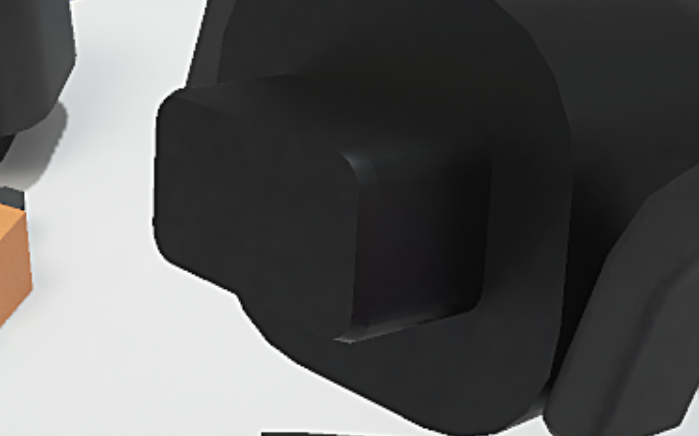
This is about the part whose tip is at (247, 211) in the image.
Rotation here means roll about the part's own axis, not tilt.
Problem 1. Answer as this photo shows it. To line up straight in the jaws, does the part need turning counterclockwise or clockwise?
clockwise

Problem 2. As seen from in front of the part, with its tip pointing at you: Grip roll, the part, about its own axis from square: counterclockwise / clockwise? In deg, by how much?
19 degrees counterclockwise

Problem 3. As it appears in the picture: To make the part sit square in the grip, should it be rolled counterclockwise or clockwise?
clockwise
